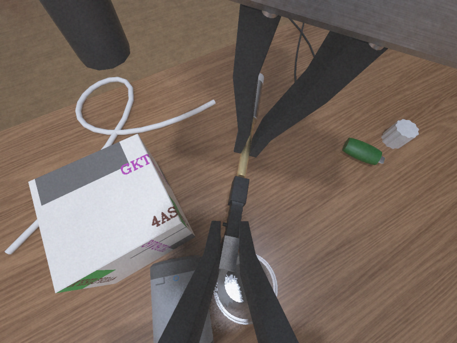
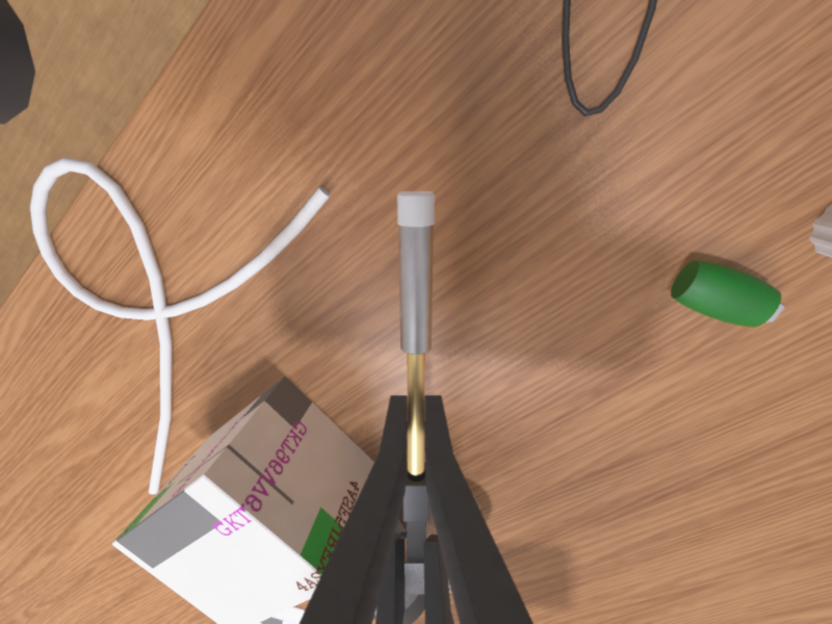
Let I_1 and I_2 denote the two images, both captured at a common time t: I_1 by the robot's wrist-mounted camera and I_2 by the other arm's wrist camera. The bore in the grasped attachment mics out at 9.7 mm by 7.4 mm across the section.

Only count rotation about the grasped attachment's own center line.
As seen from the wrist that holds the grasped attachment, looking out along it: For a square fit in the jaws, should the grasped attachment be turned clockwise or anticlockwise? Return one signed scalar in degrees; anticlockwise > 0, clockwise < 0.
+10
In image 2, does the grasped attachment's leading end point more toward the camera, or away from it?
toward
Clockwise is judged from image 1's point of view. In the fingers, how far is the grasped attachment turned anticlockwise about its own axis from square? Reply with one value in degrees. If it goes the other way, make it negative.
-10
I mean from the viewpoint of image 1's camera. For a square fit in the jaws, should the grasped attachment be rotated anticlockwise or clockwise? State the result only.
anticlockwise
